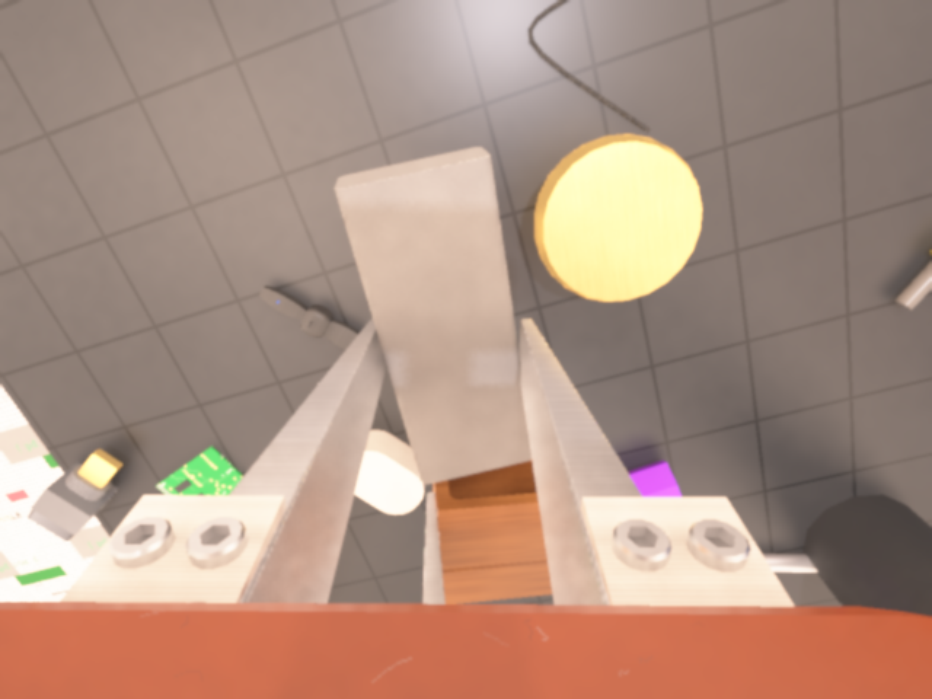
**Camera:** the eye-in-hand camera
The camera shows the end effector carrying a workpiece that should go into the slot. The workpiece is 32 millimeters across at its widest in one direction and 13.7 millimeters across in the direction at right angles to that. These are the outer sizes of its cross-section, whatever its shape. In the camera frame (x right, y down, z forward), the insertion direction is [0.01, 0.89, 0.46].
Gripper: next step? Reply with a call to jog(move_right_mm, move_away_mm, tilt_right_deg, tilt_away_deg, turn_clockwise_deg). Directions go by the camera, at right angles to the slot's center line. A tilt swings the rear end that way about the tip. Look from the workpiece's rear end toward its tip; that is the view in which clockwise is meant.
jog(8.2, 6.6, 10, 4, 1)

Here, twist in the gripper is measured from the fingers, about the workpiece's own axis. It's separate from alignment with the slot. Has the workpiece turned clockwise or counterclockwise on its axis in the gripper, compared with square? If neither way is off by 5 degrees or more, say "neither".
Counterclockwise

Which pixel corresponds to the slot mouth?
[502, 478]

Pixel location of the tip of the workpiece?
[474, 456]

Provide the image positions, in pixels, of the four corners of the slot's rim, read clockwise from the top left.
[445, 467], [549, 459], [562, 490], [450, 500]

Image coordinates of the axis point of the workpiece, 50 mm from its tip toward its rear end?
[440, 298]

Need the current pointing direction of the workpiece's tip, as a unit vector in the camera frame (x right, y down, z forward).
[0.18, 0.84, 0.51]

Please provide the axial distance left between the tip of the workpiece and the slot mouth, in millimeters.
13.2 mm

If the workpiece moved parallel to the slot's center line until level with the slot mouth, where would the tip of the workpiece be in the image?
[474, 492]

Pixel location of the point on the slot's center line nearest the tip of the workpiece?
[503, 443]

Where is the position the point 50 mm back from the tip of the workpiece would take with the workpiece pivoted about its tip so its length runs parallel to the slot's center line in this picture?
[476, 289]
